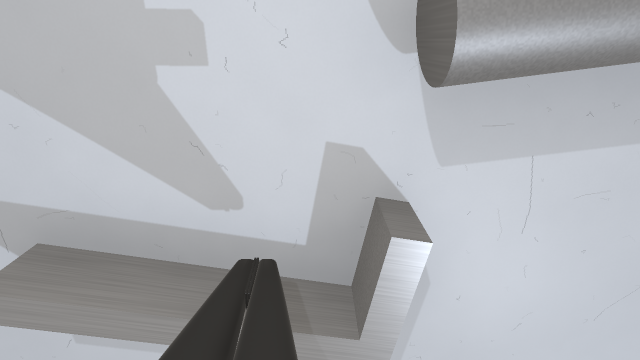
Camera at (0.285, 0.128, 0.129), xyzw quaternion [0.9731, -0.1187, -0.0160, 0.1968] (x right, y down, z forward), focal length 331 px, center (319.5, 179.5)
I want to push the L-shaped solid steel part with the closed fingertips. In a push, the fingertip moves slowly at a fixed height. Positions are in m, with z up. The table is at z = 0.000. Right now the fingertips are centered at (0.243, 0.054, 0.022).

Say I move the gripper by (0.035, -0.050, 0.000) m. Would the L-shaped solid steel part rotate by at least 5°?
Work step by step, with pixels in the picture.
The push goes from (257, 265) to (368, 338).
In the picture, it goes mostly right.
The center of mass is at (246, 296). Projected to the push's height, it's at (243, 305).
The push's line passes above the center of mass.
Pushing right, above the center of mass, turns it clockwise.
Answer: Yes.
